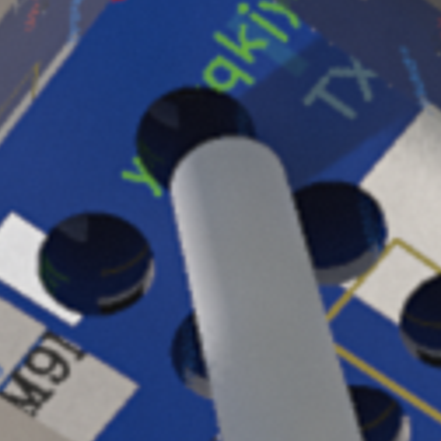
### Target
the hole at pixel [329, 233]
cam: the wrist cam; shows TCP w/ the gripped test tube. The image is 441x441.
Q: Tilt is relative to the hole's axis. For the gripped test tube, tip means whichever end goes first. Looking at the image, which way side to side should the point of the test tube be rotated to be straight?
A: Right
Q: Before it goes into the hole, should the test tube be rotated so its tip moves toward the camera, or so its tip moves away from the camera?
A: It should be rotated so its tip moves away from the camera.
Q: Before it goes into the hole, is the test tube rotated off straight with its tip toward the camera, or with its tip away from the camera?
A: It's rotated with its tip toward the camera.
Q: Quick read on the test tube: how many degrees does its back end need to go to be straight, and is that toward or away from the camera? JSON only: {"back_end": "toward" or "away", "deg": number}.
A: {"back_end": "toward", "deg": 11}
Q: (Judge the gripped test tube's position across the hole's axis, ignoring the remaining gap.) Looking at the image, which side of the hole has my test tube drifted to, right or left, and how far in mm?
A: Left, 10.7 mm
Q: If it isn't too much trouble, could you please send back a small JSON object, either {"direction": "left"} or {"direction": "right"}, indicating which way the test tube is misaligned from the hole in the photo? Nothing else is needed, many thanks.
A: {"direction": "left"}
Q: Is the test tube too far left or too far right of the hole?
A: left
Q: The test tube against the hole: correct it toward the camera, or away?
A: away
